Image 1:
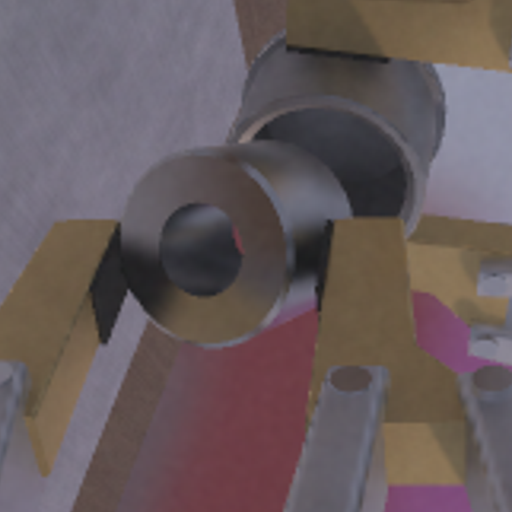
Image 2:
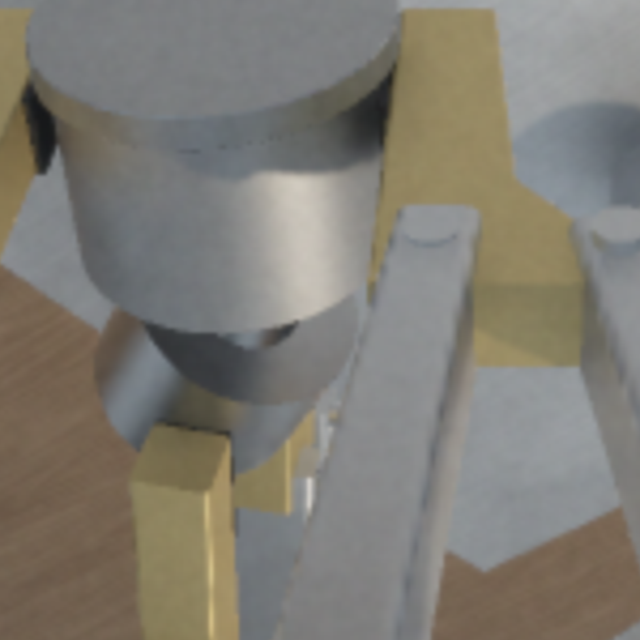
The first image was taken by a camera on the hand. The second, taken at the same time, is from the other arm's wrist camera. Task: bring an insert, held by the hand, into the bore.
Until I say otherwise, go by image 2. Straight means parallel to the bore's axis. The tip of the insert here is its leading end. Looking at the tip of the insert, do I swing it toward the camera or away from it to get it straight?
Away
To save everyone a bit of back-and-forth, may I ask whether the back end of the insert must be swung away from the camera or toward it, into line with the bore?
Toward
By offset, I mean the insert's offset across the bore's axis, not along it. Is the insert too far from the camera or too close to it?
Too far from the camera, by 6 mm.
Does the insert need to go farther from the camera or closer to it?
Closer to the camera, by 6 mm.
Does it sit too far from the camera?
Yes.
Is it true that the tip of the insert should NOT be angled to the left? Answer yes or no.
no
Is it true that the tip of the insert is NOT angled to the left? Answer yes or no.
yes
